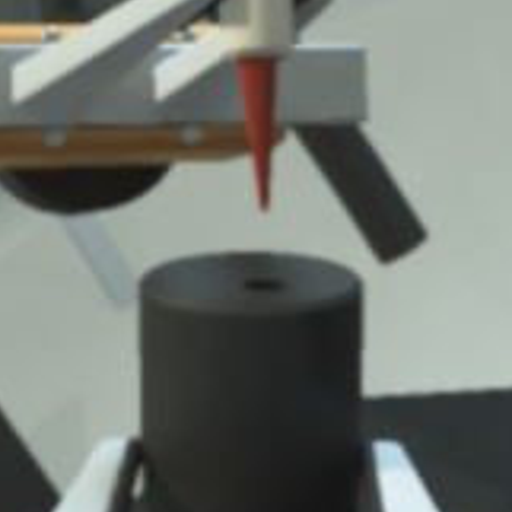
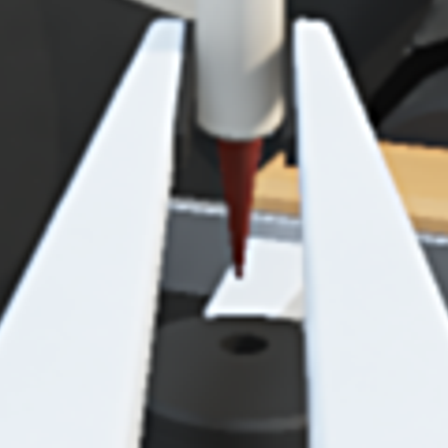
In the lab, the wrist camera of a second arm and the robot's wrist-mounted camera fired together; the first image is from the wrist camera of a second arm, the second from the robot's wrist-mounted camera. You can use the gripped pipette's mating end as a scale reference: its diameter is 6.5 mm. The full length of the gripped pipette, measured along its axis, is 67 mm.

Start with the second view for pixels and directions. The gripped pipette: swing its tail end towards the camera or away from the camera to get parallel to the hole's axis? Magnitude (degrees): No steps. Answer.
away, 13°
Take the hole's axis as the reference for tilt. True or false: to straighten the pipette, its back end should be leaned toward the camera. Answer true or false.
false
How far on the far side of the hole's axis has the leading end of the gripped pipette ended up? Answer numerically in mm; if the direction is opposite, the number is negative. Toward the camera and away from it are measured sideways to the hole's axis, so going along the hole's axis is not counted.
-3.3
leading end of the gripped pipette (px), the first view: (264, 211)
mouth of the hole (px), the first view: (265, 285)
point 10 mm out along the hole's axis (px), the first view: (265, 221)
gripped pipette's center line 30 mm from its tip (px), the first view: (256, 16)
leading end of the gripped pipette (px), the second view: (239, 277)
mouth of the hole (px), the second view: (243, 344)
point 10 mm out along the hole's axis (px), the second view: (245, 274)
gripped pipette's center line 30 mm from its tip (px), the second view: (239, 79)
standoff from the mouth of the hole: 10.8 mm
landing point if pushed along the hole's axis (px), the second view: (237, 353)
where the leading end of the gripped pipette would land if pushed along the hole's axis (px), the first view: (264, 279)
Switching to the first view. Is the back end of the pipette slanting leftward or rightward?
It slants leftward.
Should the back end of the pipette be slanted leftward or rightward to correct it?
It should be slanted rightward.
